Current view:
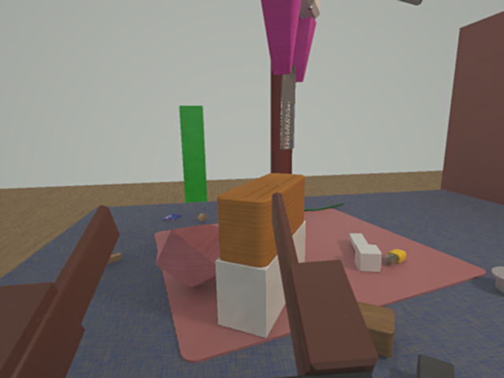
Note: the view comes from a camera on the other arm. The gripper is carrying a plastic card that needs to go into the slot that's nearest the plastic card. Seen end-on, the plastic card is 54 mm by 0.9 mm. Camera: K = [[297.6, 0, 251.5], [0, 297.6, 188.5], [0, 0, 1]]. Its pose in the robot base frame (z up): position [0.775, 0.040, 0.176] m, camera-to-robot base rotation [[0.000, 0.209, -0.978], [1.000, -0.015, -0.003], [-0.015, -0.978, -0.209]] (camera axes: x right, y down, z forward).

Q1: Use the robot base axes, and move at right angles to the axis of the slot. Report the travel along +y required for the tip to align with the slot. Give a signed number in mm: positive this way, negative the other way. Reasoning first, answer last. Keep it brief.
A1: Move right ≈ 2.5 mm, along [0.12, 0.99, 0.00]
Move farther from the camera ≈ 3.2 mm, along [-0.99, 0.12, 0.00]
y: 2.5 × 0.99 + 3.2 × 0.12 = 2.9 mm
Final answer: 2.9
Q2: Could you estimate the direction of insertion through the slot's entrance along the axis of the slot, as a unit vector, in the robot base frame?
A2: [0.00, 0.00, -1.00]
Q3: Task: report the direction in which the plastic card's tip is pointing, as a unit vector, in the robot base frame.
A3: [0.05, -0.02, -1.00]
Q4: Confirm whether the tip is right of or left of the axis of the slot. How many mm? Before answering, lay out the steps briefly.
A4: Tip at (287, 149), slot at (289, 179)
Gap along the axis ≈ 32.2 mm
Pushed straight in, it lands at (287, 179)
Its miss has a component of 2.4 px left
Scale that way ≈ 0.95 px/mm
Offset = 2.4 / 0.95 = 2.5 mm
Final answer: left, 2.5 mm
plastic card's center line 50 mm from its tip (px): (288, 99)
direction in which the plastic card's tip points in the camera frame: [0.00, 0.99, 0.16]
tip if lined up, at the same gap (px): (290, 148)
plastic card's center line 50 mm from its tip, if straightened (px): (288, 98)
